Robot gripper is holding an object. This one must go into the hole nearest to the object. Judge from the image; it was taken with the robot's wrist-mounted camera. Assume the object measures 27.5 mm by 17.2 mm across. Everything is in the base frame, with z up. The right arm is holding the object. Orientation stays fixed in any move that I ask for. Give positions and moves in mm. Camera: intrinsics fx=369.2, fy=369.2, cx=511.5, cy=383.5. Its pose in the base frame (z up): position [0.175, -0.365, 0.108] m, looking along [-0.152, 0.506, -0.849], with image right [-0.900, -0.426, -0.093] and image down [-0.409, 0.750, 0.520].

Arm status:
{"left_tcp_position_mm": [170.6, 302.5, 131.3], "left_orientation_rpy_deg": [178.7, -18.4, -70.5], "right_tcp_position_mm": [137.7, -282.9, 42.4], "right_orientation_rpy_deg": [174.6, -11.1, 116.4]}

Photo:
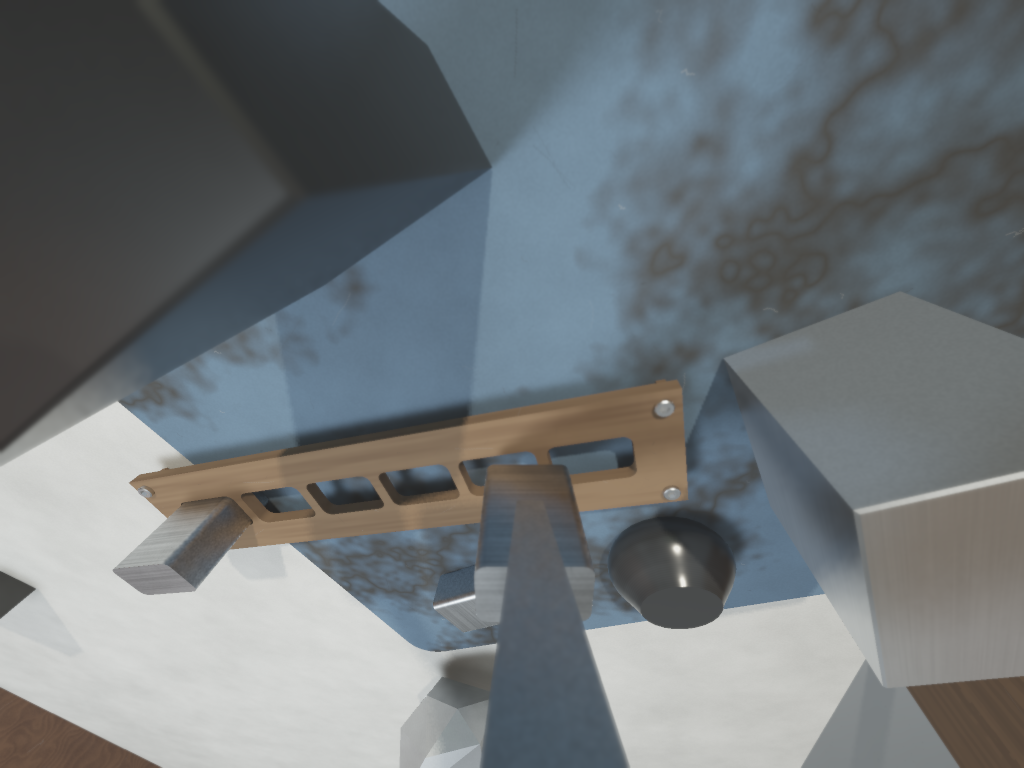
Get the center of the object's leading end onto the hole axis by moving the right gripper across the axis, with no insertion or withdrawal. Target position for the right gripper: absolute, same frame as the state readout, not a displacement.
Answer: [145.3, -276.0, 42.4]
